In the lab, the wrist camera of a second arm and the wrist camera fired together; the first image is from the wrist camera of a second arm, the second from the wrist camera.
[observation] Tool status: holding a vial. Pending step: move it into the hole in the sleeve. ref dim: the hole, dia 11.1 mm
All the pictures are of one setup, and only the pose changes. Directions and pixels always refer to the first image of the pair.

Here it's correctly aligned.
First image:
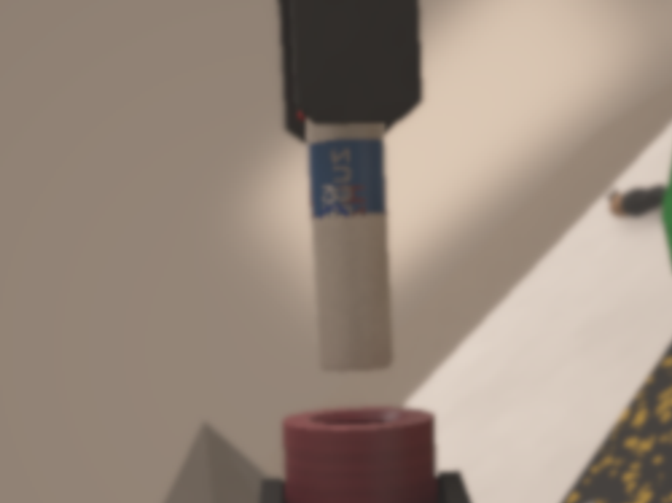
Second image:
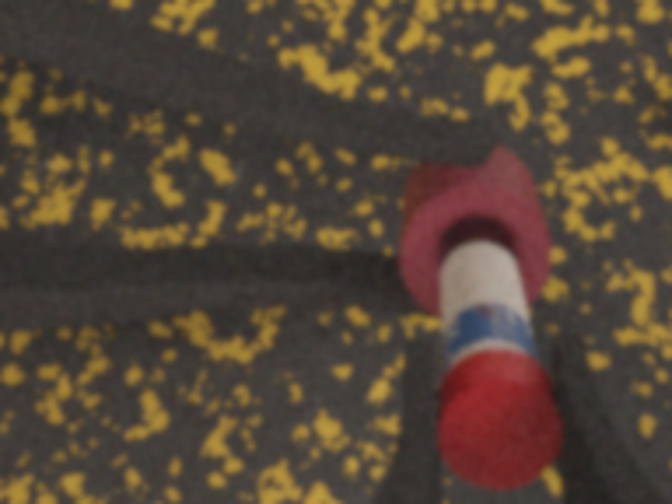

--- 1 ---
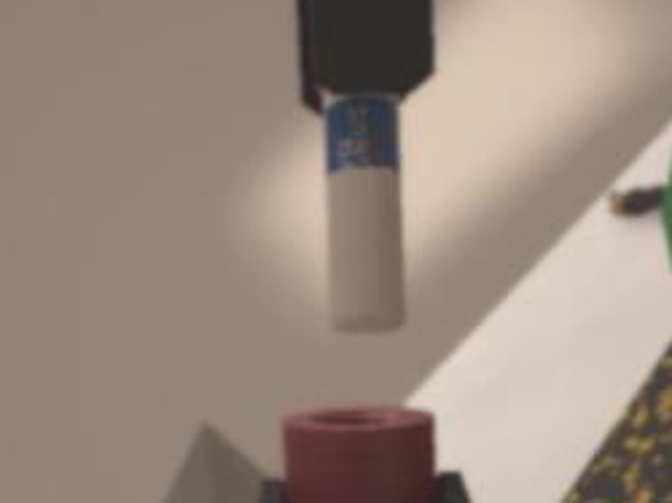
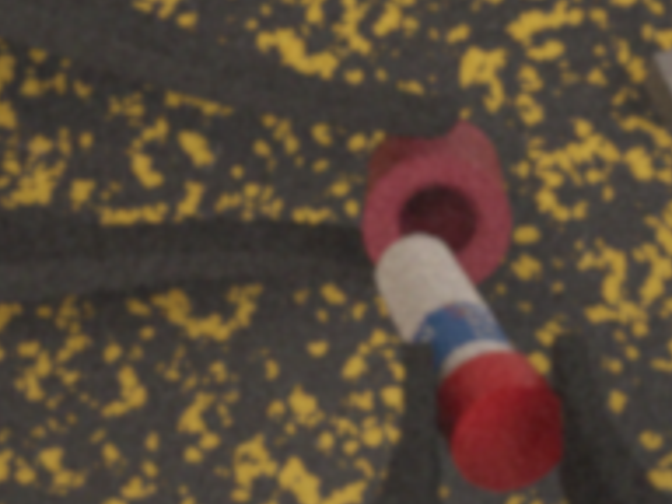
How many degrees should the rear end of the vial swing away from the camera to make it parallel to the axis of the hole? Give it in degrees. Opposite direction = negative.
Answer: -14

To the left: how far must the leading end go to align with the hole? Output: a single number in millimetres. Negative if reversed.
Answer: 1.7
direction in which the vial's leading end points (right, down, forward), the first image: [0.01, 0.98, -0.18]

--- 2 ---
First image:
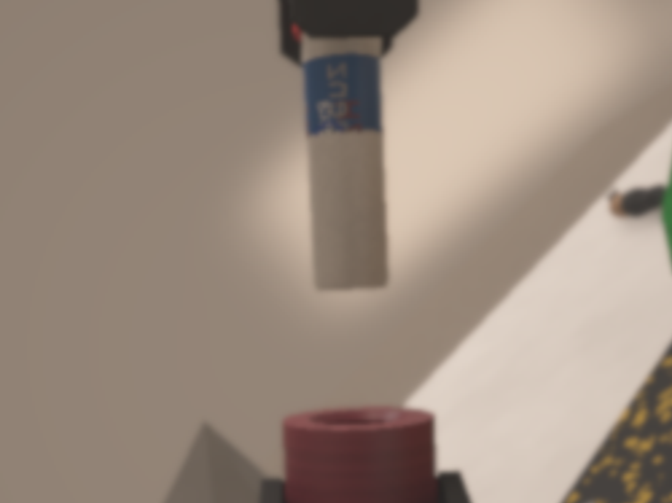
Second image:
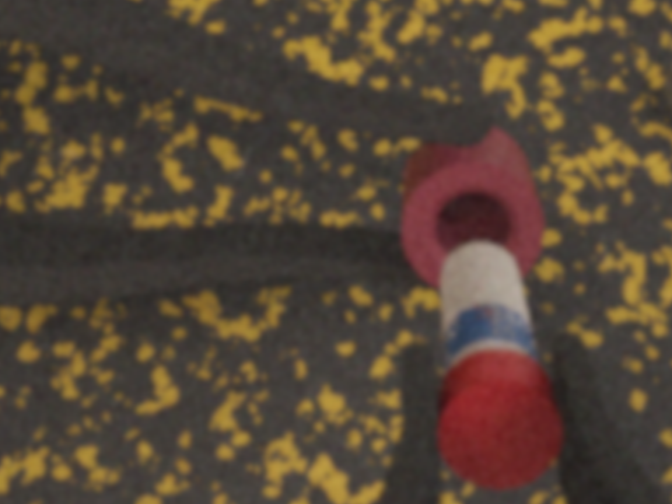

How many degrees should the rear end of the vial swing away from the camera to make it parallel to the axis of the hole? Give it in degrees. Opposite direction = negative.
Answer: 0

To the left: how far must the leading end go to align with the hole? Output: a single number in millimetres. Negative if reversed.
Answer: -0.1
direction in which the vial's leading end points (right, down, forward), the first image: [0.05, 1.00, 0.07]

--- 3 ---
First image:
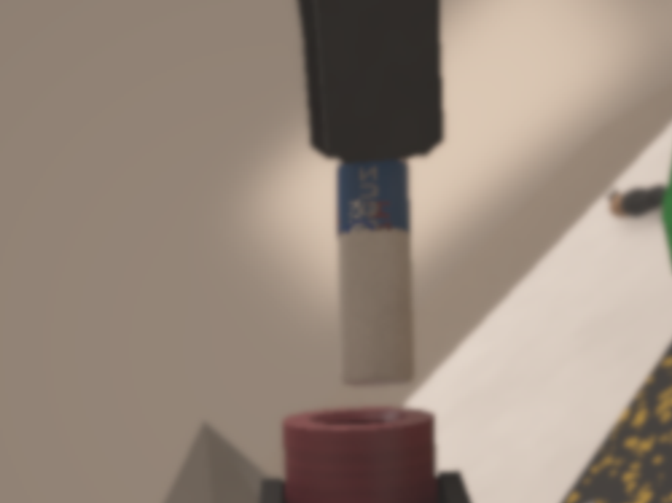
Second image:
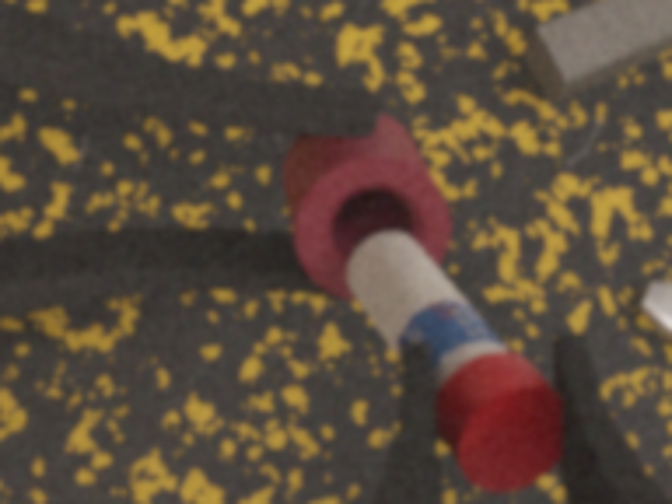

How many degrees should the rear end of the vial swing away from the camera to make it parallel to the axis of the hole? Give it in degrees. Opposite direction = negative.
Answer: -11

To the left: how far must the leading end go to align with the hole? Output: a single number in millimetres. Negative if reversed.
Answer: 2.8
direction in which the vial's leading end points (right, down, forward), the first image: [0.01, 0.99, -0.11]

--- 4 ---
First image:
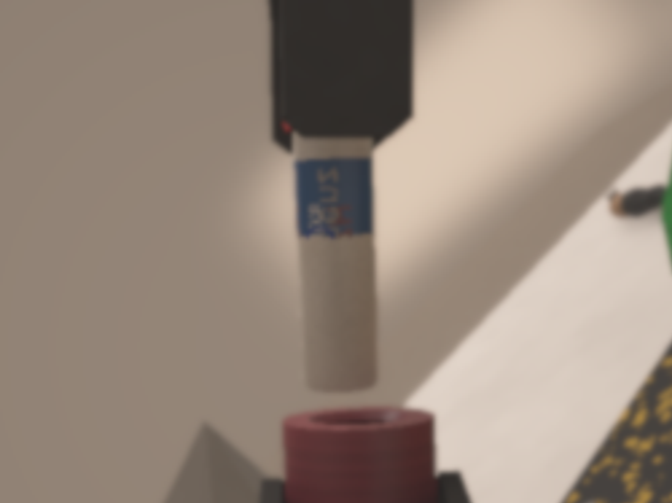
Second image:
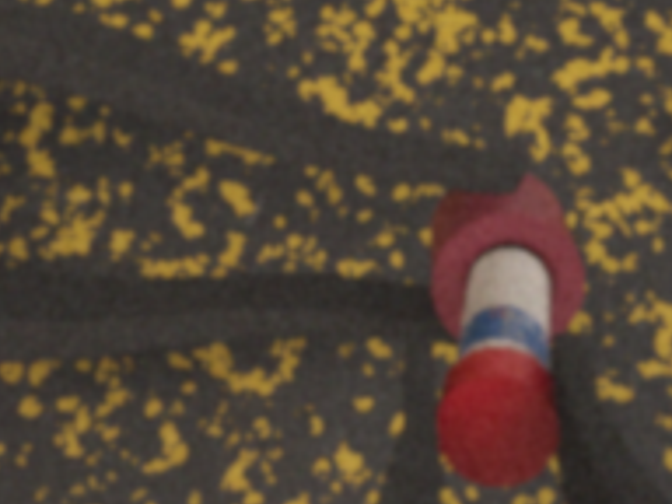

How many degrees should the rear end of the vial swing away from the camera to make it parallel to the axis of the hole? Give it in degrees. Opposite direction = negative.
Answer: 6

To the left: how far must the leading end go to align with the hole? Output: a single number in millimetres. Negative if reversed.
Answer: -2.0
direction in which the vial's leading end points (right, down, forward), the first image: [0.04, 0.98, 0.17]

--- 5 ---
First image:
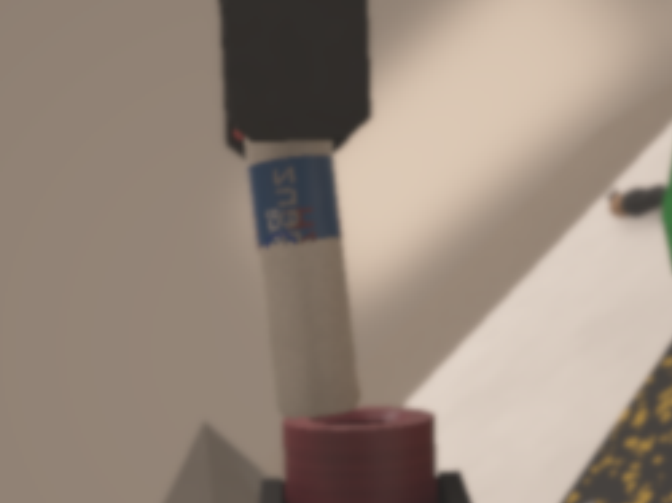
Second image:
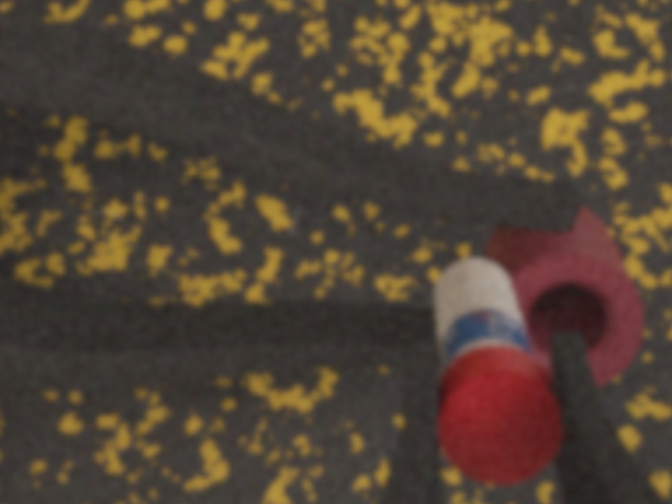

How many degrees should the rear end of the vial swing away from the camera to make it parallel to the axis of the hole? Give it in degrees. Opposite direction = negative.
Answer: -1

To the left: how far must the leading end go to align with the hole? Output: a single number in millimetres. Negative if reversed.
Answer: -4.8
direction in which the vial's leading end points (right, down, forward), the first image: [0.12, 0.99, 0.05]
